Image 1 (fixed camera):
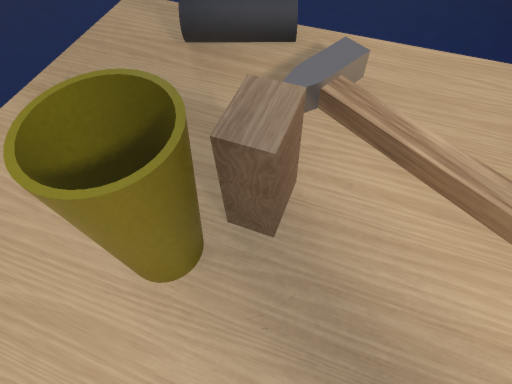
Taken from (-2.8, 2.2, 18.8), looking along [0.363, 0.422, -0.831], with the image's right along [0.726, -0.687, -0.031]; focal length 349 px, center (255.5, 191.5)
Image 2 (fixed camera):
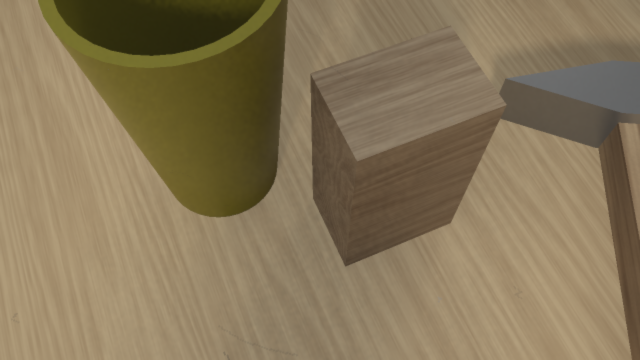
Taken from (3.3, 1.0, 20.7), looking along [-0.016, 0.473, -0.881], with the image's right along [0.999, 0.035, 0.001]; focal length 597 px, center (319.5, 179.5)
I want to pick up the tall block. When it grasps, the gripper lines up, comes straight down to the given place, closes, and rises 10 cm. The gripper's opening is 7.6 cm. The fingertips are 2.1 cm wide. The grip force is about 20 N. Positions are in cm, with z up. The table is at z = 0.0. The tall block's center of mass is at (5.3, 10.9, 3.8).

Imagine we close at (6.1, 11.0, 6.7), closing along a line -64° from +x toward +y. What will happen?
It's held firmly, and lifts cleanly.
